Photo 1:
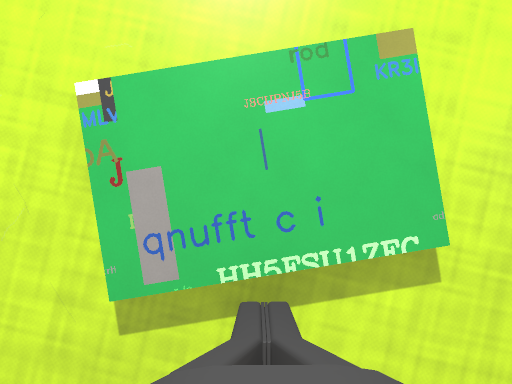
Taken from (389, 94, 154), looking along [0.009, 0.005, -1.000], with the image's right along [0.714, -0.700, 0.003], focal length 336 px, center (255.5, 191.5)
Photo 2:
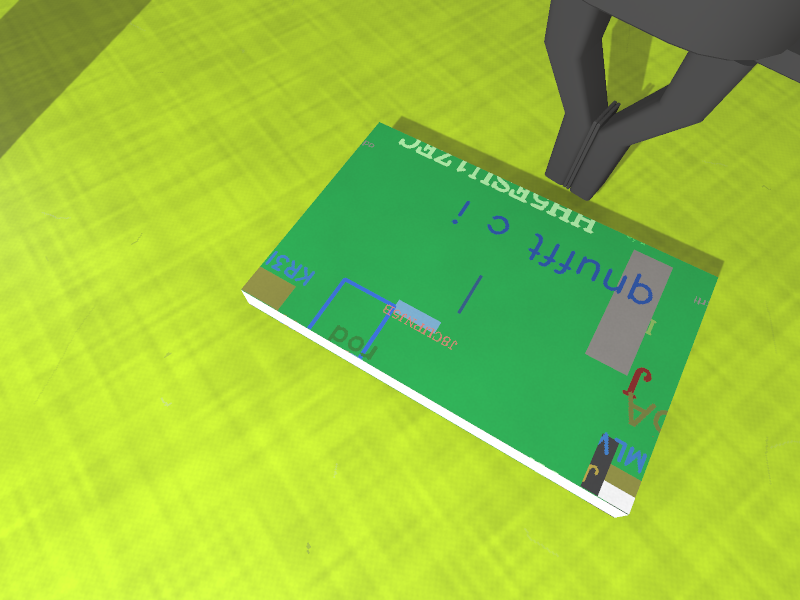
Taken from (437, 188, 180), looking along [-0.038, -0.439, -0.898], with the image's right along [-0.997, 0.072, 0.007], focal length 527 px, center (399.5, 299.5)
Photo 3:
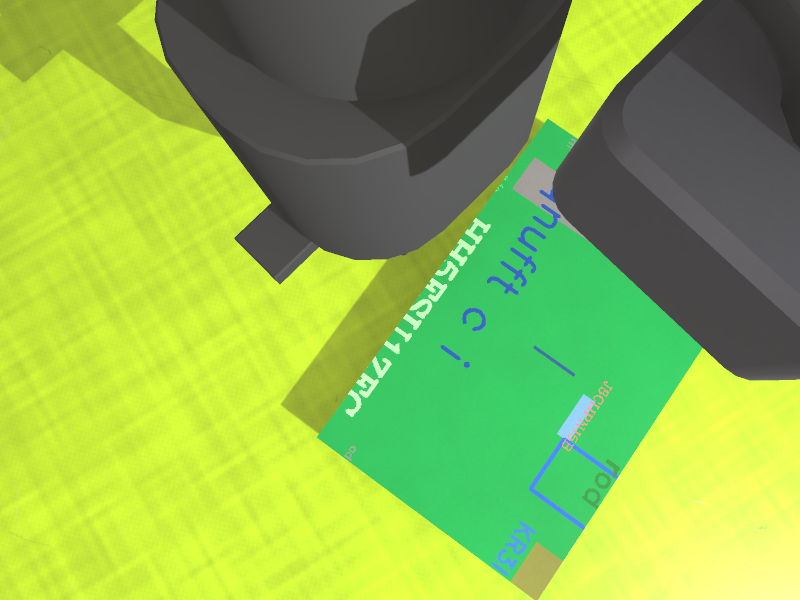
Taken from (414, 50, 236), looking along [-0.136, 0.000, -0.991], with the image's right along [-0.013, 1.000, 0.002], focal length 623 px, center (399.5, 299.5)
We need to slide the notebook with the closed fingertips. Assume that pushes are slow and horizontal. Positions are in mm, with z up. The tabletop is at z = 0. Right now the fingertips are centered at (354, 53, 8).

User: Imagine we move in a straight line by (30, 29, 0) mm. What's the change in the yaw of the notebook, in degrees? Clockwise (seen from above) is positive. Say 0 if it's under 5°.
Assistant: 0
